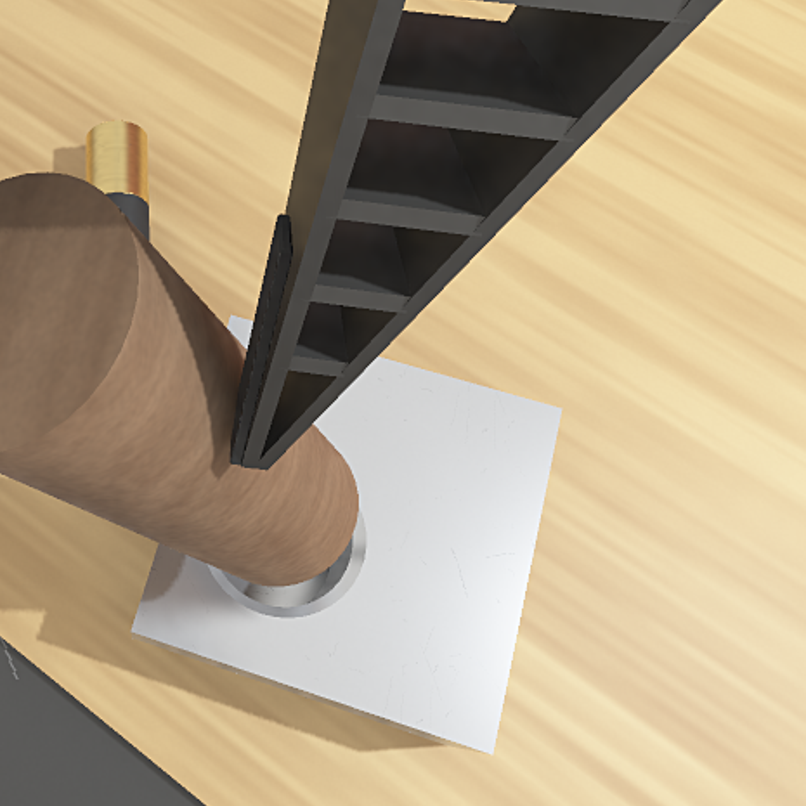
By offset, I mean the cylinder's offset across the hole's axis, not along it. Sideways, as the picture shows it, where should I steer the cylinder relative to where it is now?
Further right
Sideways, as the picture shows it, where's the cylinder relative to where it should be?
Too far left
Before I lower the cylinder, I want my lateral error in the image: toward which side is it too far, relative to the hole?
The left.
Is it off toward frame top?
Yes
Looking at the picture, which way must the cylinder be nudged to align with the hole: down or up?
Down
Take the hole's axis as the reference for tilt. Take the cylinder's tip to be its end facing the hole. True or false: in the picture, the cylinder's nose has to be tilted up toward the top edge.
True
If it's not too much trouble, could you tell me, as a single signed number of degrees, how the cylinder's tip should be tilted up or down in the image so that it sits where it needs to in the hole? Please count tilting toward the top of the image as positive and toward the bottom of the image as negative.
+2°
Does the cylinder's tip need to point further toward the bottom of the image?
No
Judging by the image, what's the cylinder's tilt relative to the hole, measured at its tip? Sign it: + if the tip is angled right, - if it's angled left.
25°
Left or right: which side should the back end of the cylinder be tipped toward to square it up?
Right
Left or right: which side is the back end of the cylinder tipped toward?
Left
